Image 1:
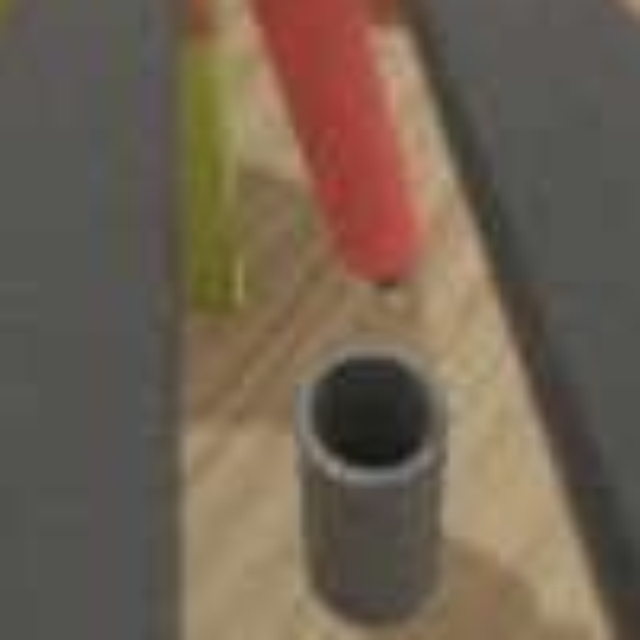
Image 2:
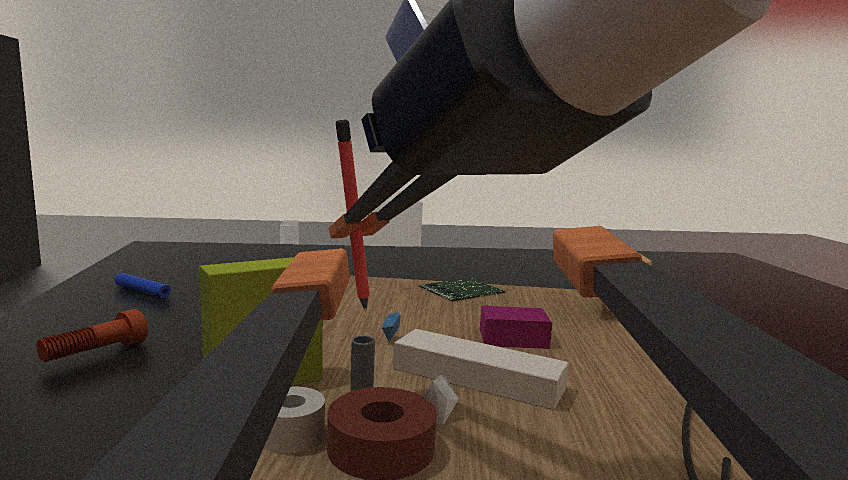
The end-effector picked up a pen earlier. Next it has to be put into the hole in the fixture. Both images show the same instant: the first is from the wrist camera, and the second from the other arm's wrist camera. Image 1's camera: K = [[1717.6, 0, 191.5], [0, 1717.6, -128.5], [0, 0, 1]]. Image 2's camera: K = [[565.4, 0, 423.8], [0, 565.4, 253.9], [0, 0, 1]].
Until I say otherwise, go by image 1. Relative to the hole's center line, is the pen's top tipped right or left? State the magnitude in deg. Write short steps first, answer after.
Lower end at [394, 297]
30 mm back along its center line: [335, 98]
If it were straight, that would be at [399, 94]
The difference has a component of 64.3 px left
At about 13.78 px/mm, that's 64.3 / 13.78 = 4.7 mm
Its top leans asin(4.7 / 30) = 9° that way, so its lower end points right
Answer: 9° left
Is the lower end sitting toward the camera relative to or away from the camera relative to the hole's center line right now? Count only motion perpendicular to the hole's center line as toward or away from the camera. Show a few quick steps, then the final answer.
Image 1: lower end at [394, 297], hole at [371, 411]
Image 2: lower end at [365, 311], hole at [363, 339]
Let g be the gap along the axis, d the offset away from image 1's camera, and s the offset to the right in image 1
s ≈ 1.9 mm
In image 1 it looks 9.3 mm out along the axis: 0.43 g + 0.9 d - 0.01 s = 9.3
In image 2 it looks 16.9 mm out along the axis: 0.93 g + 0.34 d + 0.15 s = 16.9
Solving: g = 17.1 mm, d = 2.2 mm
Answer: Away
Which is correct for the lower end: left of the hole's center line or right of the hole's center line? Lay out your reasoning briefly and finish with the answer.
Lower end at [394, 297], hole at [371, 411]
Gap along the axis ≈ 17.0 mm
Pushed straight in, it lands at [393, 388]
Its miss has a component of 21.1 px right
Scale that way ≈ 10.9 px/mm
Offset = 21.1 / 10.9 = 1.9 mm
Answer: Right
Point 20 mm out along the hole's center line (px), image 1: [371, 304]
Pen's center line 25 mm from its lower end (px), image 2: [360, 272]
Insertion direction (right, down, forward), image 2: [-0.05, 0.97, 0.22]
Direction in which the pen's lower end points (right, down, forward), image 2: [0.08, 0.95, 0.30]
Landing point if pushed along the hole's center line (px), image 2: [364, 338]
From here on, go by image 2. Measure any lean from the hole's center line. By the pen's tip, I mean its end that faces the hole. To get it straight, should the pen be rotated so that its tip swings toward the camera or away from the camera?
Toward the camera
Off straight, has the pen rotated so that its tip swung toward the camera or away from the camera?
Away from the camera
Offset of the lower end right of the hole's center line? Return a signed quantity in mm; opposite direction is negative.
0.8
